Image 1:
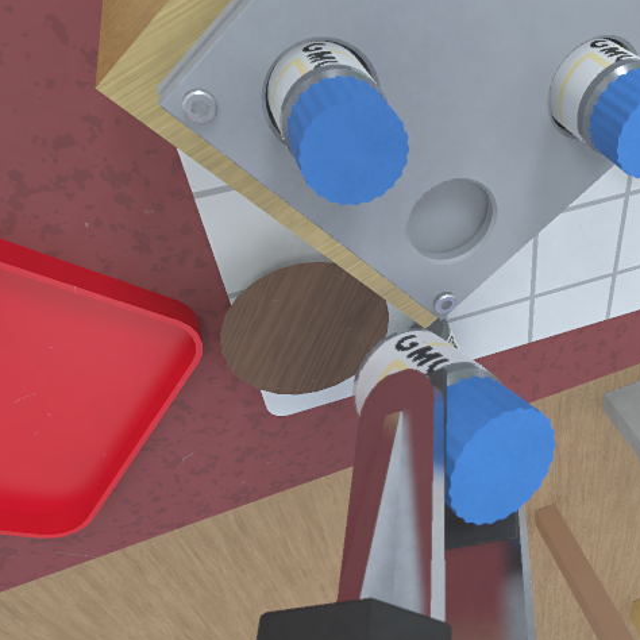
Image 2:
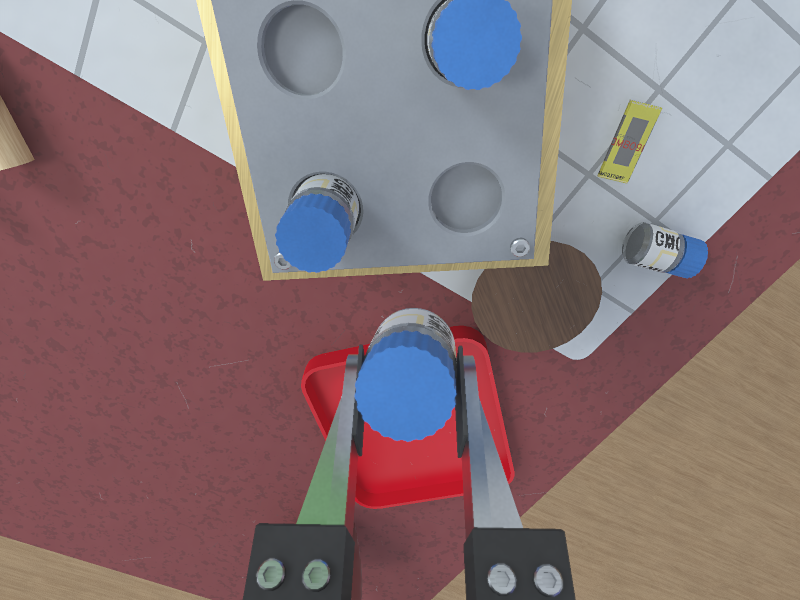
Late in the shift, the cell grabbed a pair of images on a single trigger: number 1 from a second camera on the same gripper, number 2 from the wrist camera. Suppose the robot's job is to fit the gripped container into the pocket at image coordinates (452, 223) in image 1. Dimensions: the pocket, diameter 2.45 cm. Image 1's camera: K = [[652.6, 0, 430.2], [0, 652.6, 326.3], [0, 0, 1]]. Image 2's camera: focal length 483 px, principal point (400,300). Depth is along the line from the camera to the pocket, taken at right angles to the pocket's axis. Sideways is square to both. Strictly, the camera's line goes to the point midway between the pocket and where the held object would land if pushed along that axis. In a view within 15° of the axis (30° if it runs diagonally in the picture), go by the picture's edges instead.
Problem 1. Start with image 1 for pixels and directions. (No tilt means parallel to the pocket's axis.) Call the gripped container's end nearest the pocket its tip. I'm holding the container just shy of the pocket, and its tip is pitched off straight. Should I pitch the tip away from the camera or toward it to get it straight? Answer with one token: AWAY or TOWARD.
TOWARD
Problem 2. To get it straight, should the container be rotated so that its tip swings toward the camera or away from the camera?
Toward the camera
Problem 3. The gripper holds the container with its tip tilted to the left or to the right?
The tip is tilted to the left.
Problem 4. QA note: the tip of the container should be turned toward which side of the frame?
Right
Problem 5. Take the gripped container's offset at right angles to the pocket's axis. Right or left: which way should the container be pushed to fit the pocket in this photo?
It should be pushed to the right.
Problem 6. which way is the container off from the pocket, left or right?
left
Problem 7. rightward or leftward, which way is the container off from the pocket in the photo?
leftward
